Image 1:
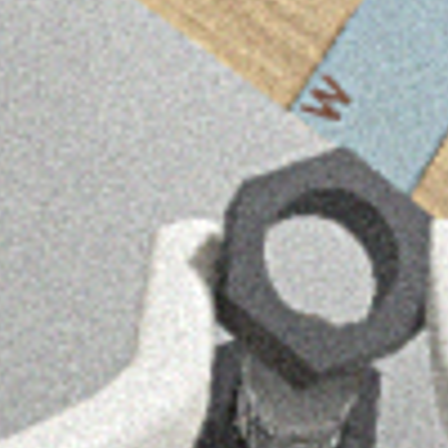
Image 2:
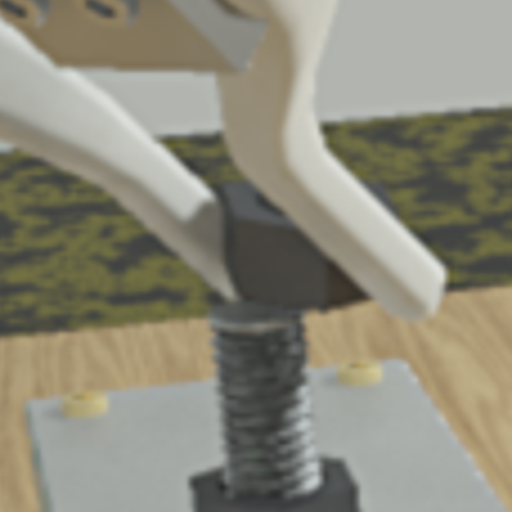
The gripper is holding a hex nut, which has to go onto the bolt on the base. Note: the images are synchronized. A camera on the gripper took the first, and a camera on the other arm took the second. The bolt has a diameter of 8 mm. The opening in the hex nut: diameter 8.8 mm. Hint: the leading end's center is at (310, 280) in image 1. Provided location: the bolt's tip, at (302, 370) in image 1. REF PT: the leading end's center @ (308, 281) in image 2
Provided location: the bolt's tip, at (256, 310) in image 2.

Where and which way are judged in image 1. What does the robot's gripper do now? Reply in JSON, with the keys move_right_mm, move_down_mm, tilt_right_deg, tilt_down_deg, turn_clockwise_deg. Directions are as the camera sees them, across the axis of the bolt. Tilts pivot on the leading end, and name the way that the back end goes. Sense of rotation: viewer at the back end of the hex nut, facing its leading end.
{"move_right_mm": -0.5, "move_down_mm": 5.7, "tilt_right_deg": -8, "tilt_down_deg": 0, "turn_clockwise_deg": 0}
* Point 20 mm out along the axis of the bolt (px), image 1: (325, 296)
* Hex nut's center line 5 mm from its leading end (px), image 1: (326, 261)
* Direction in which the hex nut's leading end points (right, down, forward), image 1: [-0.19, 0.47, 0.86]
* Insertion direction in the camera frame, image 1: [-0.05, 0.48, 0.88]
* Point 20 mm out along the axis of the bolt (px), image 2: (231, 54)
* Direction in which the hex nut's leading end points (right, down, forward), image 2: [-0.08, 0.86, 0.50]
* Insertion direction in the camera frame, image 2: [0.03, 0.91, 0.42]
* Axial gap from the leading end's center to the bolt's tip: 1.1 mm
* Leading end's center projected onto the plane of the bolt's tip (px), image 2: (309, 294)
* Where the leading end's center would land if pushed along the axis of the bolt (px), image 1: (308, 285)

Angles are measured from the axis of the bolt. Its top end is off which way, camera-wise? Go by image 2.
Toward the camera.

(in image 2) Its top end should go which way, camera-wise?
Away from the camera.

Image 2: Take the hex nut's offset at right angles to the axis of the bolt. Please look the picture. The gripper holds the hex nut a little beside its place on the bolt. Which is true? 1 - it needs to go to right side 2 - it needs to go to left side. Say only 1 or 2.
2

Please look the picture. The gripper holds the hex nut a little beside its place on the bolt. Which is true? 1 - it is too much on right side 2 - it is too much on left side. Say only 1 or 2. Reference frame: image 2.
1
